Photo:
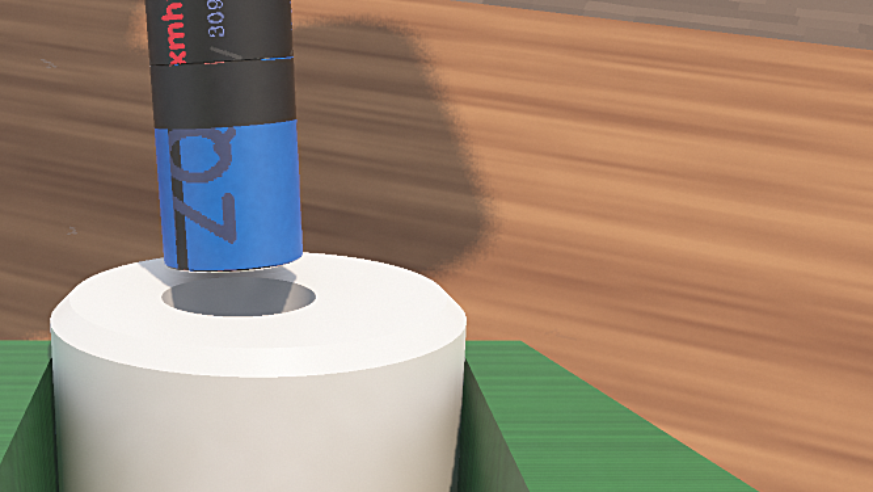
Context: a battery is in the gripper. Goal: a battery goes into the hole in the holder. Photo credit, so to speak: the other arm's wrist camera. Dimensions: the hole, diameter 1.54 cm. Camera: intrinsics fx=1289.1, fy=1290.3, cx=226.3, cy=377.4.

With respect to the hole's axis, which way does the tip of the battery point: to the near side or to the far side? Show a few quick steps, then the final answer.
If it were straight, the battery would be seen about 77° from end-on
It's seen about 81° from end-on
Its rear end leans 81 - 77 = 4° to the far side, so its tip points to the near side
Final answer: near side
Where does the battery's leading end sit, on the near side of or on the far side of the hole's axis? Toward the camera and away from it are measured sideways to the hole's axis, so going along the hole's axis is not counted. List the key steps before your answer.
Tip at (233, 261), hole at (238, 295)
Gap along the axis ≈ 2.1 mm
Pushed straight in, it lands at (233, 281)
Its miss has a component of 14.4 px to the far side
Scale that way ≈ 2.48 px/mm
Offset = 14.4 / 2.48 = 5.8 mm
Final answer: far side
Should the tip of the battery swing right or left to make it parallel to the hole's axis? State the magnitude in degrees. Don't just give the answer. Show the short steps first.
Tip at (233, 261)
20 mm back along its center line: (221, 62)
If it were straight, that would be at (232, 62)
The difference has a component of 11.2 px left
At about 10.14 px/mm, that's 11.2 / 10.14 = 1.1 mm
Its rear end leans asin(1.1 / 20) = 3° that way, so its tip points right
Final answer: left, 3°
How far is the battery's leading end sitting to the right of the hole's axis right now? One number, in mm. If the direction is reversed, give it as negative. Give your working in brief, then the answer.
Tip at (233, 261), hole at (238, 295)
Gap along the axis ≈ 2.1 mm
Pushed straight in, it lands at (233, 281)
Its miss has a component of 4.9 px left
Scale that way ≈ 9.87 px/mm
Offset = 4.9 / 9.87 = 0.5 mm
Final answer: -0.5
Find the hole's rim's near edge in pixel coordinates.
(238, 316)
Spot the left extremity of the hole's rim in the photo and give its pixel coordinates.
(161, 296)
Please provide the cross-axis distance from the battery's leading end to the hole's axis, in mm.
5.8 mm
